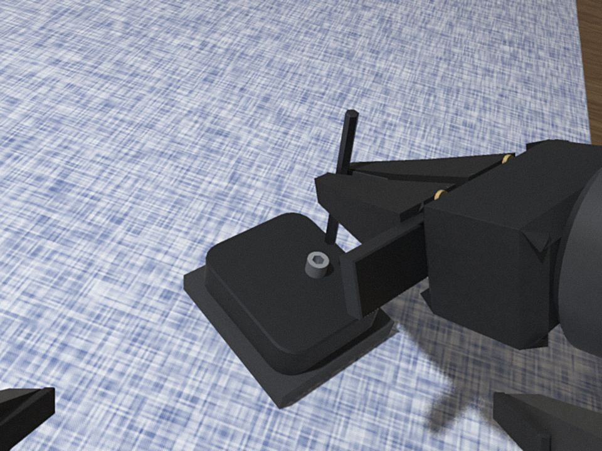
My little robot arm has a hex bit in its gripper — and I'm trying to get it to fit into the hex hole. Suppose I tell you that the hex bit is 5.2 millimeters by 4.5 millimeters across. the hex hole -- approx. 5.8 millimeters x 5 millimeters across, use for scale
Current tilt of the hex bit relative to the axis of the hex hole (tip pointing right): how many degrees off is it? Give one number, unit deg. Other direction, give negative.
4.2
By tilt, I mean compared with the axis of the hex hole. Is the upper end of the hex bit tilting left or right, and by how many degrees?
Left, 4.2 degrees
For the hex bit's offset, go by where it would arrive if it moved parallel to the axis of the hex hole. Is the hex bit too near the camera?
No
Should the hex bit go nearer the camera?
Yes
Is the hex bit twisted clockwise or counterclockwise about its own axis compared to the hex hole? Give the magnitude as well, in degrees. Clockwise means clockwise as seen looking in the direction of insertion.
Can't tell exactly from this view: probably between 23.0° clockwise and 5.0° counterclockwise. A closer look or another angle would help.
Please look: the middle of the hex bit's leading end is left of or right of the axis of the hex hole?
right
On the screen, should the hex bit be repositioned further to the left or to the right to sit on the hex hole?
It should be repositioned further to the left.
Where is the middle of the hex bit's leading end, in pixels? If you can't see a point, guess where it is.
x=330, y=241
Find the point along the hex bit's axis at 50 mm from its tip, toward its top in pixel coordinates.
x=345, y=151
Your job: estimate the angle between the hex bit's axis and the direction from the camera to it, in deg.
43.9°
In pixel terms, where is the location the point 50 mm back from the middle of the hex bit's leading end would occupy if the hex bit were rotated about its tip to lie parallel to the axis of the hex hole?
x=355, y=152
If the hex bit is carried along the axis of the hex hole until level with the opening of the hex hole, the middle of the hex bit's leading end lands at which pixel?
x=325, y=259
